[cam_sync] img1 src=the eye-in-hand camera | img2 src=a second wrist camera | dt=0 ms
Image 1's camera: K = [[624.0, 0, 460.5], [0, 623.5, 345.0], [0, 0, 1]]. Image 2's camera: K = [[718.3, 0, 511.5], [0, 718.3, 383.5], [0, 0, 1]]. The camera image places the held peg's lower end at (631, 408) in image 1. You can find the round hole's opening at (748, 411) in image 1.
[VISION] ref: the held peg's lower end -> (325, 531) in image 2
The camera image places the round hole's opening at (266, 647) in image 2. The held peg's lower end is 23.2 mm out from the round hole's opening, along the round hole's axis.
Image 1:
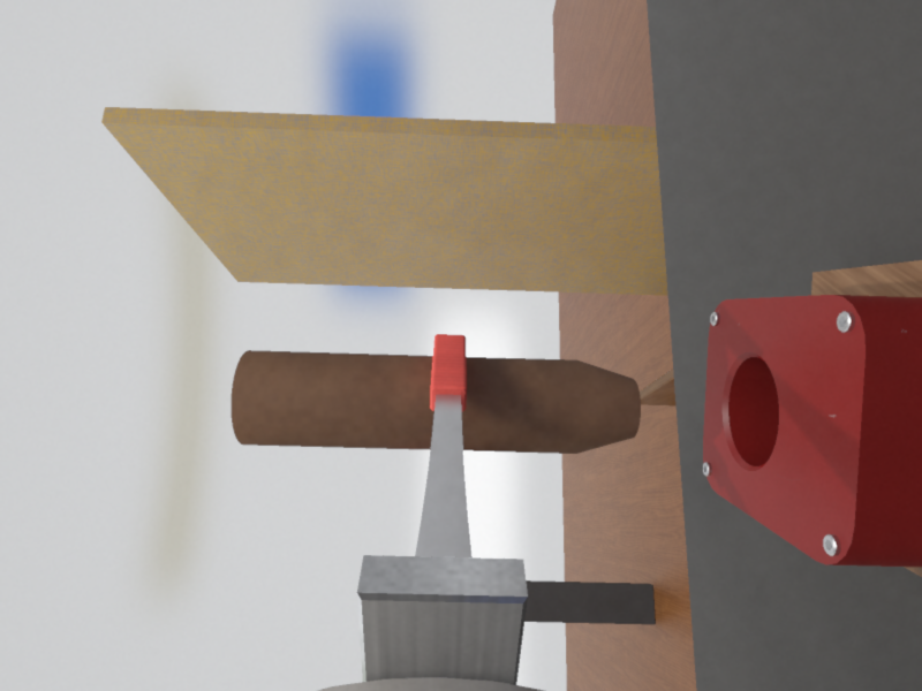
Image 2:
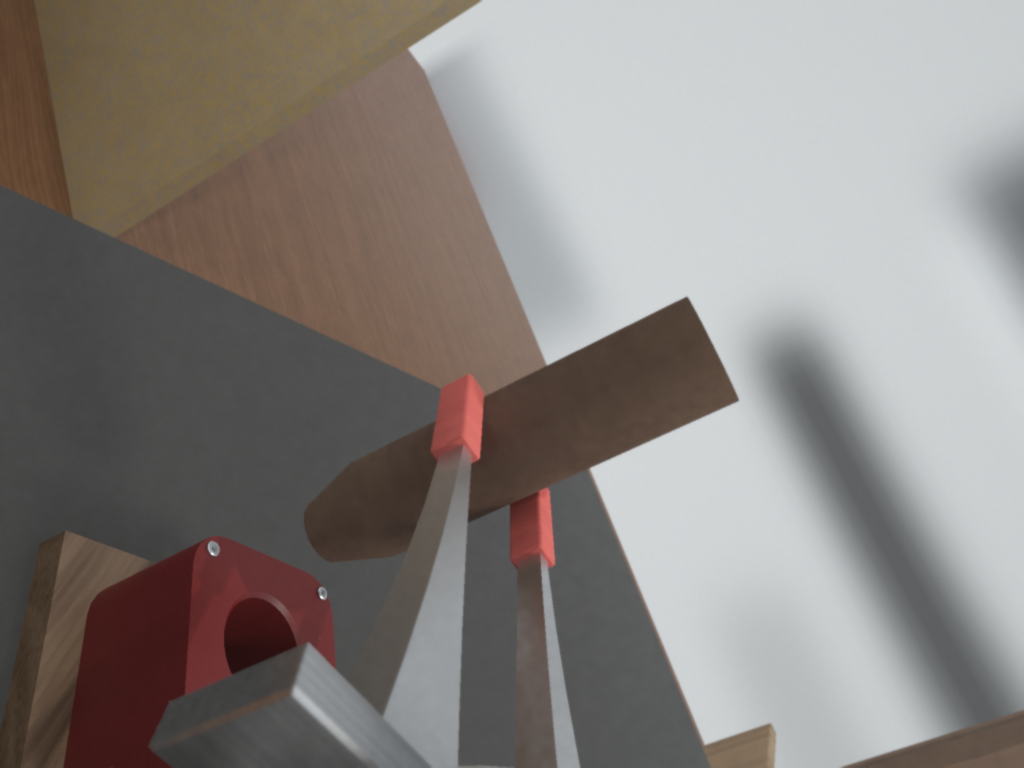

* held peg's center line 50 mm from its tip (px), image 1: (462, 403)
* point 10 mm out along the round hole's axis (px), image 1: (709, 409)
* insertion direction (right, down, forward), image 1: [1.00, 0.03, 0.02]
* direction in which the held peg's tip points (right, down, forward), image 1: [1.00, 0.03, 0.02]
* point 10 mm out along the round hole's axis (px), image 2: (297, 634)
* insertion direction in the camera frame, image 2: [-0.87, 0.43, 0.23]
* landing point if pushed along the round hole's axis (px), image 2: (257, 563)
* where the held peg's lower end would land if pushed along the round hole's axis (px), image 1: (709, 410)
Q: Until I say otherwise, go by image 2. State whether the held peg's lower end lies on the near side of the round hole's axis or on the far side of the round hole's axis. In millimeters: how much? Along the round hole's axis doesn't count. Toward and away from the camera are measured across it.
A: far side, 9.0 mm
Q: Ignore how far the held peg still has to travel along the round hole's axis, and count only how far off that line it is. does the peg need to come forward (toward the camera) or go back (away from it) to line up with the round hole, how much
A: forward, 9.0 mm
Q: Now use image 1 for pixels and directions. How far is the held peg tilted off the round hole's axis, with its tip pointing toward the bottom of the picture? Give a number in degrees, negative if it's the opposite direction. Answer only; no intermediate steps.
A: 0
